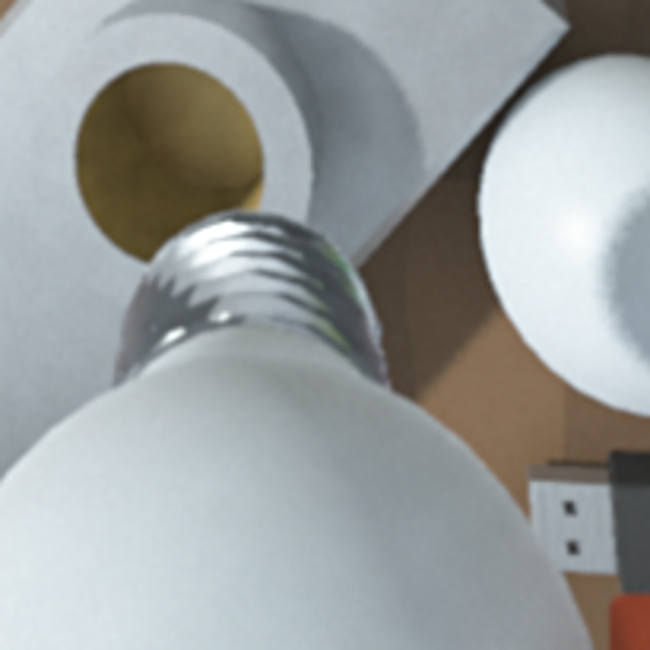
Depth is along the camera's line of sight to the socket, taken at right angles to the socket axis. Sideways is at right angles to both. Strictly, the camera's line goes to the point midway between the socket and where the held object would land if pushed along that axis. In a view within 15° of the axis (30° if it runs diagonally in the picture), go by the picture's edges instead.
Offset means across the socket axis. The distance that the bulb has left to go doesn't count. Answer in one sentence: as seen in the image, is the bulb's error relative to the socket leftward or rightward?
Its error is rightward.
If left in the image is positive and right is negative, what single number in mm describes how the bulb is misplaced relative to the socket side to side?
-16.9 mm
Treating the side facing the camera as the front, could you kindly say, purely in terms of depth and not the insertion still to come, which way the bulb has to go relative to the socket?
Toward the back
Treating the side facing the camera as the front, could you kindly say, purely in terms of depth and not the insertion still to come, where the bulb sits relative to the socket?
In front of it
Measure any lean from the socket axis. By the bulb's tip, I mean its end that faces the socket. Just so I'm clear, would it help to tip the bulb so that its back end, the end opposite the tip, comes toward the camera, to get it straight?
No
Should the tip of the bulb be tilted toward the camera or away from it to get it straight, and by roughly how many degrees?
Toward the camera, 6.5°
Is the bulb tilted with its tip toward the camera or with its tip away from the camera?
It's tilted 6.5° with its tip away from the camera.
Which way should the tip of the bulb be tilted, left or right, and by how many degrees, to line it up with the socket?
Right, 8.4 degrees
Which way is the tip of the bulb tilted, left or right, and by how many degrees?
Left, 8.4 degrees
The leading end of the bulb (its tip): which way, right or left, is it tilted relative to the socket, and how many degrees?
Left, 8.4°
